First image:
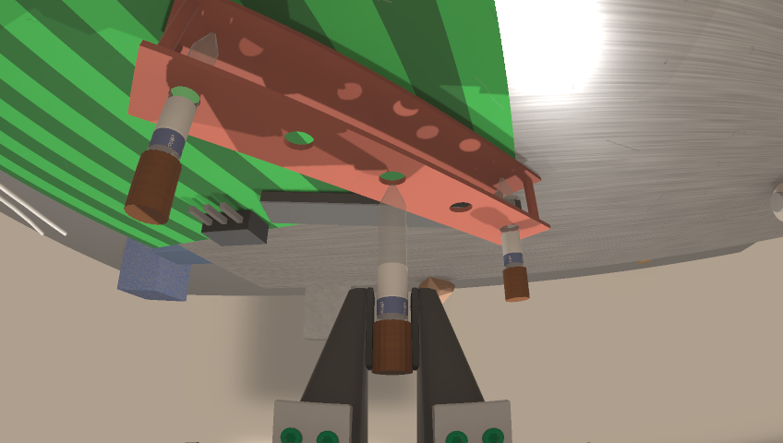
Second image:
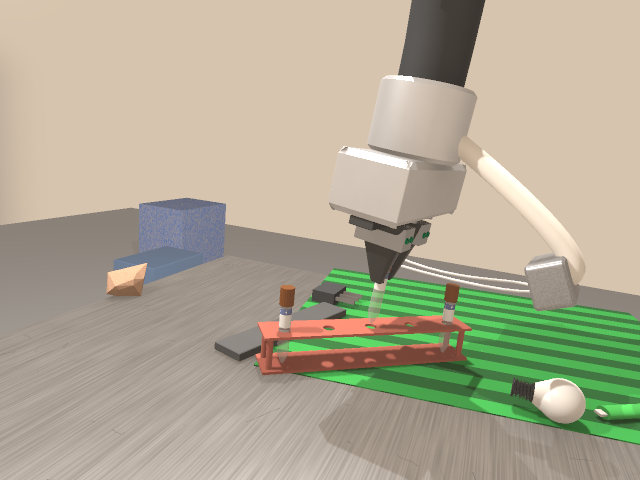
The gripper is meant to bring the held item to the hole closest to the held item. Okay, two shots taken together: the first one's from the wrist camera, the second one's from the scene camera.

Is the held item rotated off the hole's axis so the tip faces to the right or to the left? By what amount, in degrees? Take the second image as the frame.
6.2° left

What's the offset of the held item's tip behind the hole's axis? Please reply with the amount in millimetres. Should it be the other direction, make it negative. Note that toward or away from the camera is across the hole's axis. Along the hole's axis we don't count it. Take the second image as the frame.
0.0

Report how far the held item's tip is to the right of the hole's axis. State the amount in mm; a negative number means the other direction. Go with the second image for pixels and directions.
-0.1

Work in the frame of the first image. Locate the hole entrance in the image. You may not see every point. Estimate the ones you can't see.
(392, 178)

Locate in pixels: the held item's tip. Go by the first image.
(392, 186)

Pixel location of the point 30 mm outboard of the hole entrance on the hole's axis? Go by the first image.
(393, 262)

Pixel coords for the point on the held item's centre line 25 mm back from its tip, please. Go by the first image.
(392, 252)

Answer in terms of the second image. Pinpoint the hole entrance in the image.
(370, 326)

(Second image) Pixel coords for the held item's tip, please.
(370, 322)

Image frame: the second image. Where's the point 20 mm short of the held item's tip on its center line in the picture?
(376, 300)

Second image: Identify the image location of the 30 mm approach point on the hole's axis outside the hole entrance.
(375, 291)

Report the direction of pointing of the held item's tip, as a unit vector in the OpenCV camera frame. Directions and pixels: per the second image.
[-0.19, 0.95, 0.26]

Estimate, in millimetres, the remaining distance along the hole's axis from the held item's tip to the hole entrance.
2.8 mm

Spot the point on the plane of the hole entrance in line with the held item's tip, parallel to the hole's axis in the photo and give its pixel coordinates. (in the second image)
(370, 326)

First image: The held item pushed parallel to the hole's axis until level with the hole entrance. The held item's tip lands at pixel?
(392, 178)
